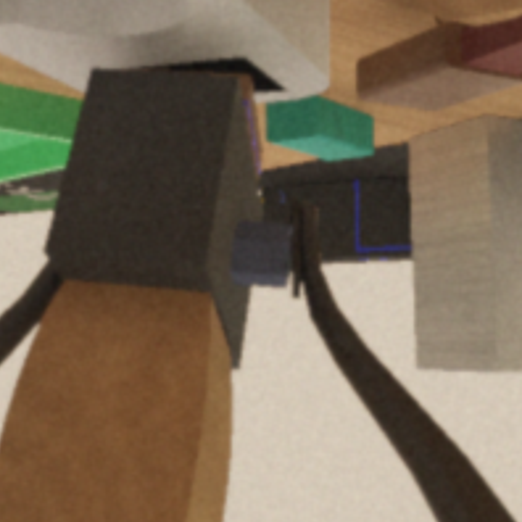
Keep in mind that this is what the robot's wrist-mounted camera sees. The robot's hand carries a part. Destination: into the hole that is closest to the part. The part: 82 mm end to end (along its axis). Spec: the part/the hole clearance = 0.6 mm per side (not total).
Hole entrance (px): (205, 80)
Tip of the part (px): (194, 107)
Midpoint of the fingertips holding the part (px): (194, 207)
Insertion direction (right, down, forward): [0.00, -0.98, 0.19]
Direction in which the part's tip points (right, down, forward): [0.13, -0.86, 0.49]
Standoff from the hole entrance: 5.8 mm
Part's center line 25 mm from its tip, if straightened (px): (192, 260)
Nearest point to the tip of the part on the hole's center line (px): (204, 113)
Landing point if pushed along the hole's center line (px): (194, 73)
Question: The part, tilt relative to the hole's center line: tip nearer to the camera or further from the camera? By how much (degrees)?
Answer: 19° further
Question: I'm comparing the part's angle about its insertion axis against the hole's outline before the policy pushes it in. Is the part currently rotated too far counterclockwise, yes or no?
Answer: No.
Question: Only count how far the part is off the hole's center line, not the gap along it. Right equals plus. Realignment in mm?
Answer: 1.8 mm
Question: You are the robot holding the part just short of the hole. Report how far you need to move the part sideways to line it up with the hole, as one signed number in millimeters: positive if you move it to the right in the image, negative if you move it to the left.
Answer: +1.8 mm
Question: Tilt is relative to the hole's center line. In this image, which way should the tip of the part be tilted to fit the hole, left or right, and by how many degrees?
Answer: Left, 9 degrees
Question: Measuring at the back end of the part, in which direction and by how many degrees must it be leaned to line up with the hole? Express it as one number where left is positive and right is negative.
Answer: -9°
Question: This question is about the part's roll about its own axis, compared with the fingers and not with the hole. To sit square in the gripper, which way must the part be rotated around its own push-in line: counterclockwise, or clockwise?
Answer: It must be rotated clockwise, by 5 degrees.
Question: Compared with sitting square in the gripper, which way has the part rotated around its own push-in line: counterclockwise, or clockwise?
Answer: It has rotated counterclockwise, by 5 degrees.
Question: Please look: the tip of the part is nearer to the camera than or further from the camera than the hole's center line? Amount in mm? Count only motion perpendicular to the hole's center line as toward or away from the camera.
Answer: 4.4 mm nearer
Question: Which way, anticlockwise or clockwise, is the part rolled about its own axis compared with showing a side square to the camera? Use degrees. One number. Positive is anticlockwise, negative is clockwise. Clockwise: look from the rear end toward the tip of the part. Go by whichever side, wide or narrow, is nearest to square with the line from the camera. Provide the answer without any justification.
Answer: 14
